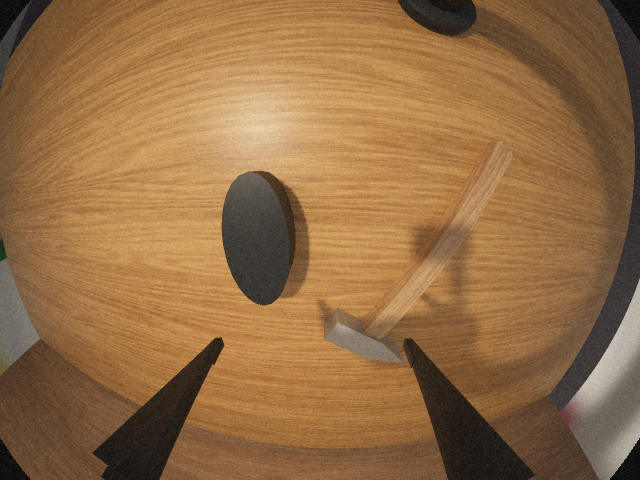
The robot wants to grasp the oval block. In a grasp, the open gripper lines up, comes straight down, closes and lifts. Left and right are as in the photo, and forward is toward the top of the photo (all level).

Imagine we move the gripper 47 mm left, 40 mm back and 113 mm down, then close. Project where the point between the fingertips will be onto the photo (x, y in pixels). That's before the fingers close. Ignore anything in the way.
[272, 295]

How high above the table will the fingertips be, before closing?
17 mm

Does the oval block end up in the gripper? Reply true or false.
false
